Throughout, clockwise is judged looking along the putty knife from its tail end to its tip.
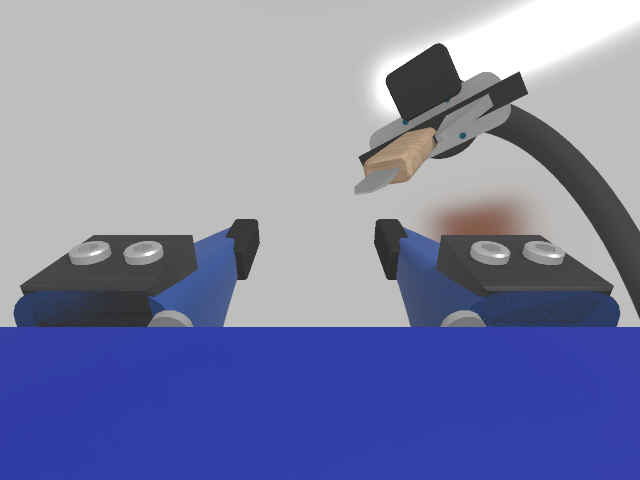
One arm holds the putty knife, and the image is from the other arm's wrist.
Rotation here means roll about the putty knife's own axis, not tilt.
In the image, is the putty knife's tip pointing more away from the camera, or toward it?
toward
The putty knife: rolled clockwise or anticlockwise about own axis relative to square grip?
anticlockwise
